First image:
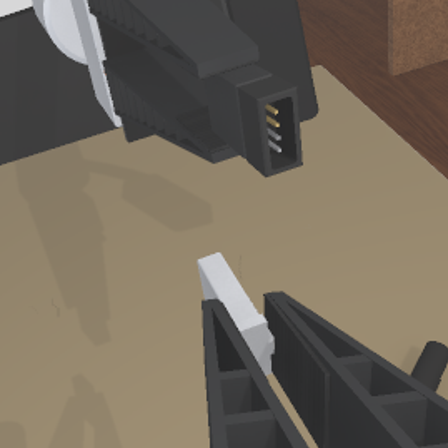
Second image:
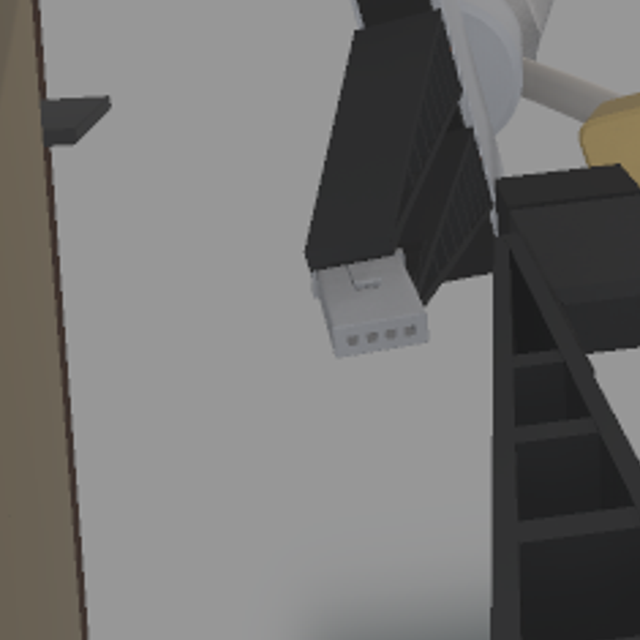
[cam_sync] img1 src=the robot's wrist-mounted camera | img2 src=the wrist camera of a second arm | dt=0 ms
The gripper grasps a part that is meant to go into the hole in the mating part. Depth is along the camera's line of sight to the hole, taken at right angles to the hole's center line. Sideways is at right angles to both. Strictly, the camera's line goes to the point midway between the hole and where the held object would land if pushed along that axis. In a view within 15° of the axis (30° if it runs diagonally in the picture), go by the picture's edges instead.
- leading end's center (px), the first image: [212, 278]
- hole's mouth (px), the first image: [281, 134]
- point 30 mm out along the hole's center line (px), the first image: [373, 198]
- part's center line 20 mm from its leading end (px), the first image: [251, 347]
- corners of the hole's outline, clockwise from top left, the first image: [264, 104], [292, 95], [297, 162], [271, 170]
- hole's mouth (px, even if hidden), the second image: [557, 197]
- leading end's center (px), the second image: [381, 335]
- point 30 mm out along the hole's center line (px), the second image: [512, 126]
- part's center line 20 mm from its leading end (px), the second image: [358, 274]
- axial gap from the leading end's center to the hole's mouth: 3.3 mm
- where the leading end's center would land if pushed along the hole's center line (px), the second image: [383, 348]
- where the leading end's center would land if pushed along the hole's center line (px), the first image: [206, 270]
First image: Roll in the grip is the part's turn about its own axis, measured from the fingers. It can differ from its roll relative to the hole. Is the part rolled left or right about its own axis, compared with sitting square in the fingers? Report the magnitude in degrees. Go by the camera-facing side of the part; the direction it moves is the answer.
left, 11°
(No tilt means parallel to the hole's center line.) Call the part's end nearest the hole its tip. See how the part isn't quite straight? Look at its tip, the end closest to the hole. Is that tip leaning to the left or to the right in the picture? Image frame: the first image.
Right
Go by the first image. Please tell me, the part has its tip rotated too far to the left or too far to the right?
Too far to the right.
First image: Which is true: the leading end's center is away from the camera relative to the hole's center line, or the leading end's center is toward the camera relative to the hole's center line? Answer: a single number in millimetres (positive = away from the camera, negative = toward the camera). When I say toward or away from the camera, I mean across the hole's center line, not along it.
14.0
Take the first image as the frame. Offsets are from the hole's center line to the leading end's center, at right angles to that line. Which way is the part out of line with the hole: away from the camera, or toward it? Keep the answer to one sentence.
It is out of line away from the camera.
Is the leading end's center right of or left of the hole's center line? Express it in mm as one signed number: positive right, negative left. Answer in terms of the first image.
-32.0
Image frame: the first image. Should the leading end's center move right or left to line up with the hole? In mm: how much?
right, 32.0 mm
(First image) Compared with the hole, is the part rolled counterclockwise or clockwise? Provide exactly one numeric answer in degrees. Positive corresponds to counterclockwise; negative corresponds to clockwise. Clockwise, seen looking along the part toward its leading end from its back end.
2
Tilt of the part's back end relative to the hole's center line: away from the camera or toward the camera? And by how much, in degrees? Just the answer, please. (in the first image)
away, 6°
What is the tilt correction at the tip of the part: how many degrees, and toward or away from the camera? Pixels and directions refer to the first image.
6° away from the camera
